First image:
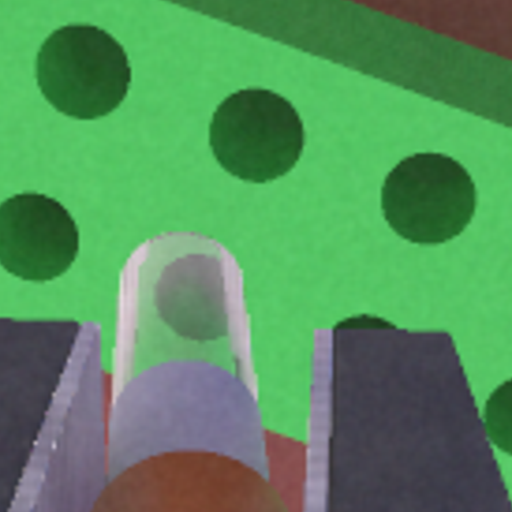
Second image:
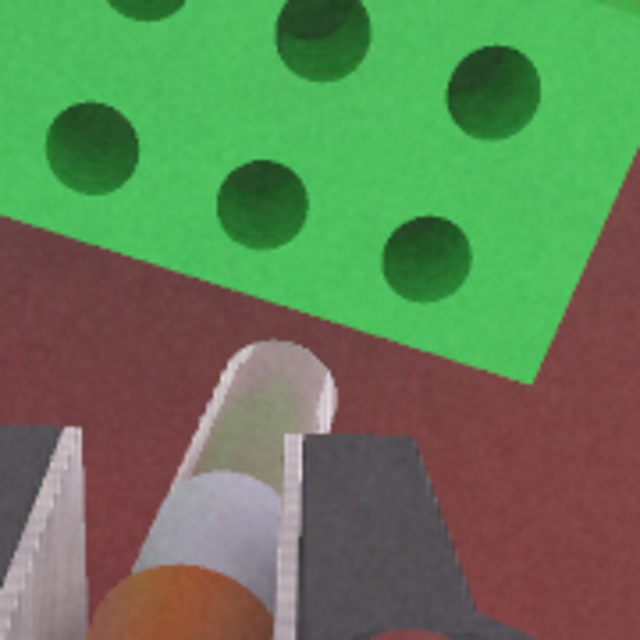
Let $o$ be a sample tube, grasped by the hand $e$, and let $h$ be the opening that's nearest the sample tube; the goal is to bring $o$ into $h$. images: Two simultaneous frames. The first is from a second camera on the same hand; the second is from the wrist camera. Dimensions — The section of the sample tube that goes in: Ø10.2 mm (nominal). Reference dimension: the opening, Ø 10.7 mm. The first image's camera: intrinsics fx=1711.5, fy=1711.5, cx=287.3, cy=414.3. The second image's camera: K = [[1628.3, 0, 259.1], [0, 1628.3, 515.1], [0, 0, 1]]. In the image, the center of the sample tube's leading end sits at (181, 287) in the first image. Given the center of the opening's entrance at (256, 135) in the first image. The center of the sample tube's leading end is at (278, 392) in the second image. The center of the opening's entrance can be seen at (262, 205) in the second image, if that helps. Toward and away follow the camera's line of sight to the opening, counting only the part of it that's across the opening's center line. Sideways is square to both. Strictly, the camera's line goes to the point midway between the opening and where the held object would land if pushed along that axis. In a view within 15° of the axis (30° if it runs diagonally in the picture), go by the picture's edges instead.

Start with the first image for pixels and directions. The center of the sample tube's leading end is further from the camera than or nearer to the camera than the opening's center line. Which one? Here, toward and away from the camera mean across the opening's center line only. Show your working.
The first image: tip at (181, 287), opening at (256, 135)
The second image: tip at (278, 392), opening at (262, 205)
Let g be the gap along the axis, d the offset away from the first image's camera, and s the offset to the right in the first image
s ≈ -0.3 mm
In the first image it looks 13.6 mm out along the axis: 0.27 g + 0.96 d = 13.6
In the second image it looks 15.8 mm out along the axis: 0.27 g - 0.83 d - 0.49 s = 15.8
Solving: g = 54.4 mm, d = -1.1 mm
Answer: nearer

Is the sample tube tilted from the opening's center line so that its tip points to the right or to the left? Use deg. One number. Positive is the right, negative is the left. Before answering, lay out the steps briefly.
Tip at (181, 287)
30 mm back along its center line: (186, 442)
If it were straight, that would be at (111, 435)
The difference has a component of 71.0 px to the right
At about 15.26 px/mm, that's 71.0 / 15.26 = 4.7 mm
Its rear end leans asin(4.7 / 30) = 9° that way, so its tip points to the left
Answer: -9

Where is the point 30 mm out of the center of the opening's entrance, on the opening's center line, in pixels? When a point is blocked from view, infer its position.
(220, 212)

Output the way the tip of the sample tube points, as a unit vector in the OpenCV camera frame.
[-0.07, -0.41, 0.91]

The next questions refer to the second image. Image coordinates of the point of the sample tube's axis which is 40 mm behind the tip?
(197, 620)

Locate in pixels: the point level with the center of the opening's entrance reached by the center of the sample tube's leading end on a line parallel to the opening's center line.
(261, 213)

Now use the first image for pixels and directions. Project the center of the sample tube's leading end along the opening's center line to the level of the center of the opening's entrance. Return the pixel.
(257, 128)

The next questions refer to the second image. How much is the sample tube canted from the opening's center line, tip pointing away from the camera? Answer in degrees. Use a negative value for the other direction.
2

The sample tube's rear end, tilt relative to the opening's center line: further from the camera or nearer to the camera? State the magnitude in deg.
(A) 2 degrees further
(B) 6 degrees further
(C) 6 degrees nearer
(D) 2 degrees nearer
D

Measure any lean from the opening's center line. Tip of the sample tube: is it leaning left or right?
Right.

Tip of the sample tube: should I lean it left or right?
Left.
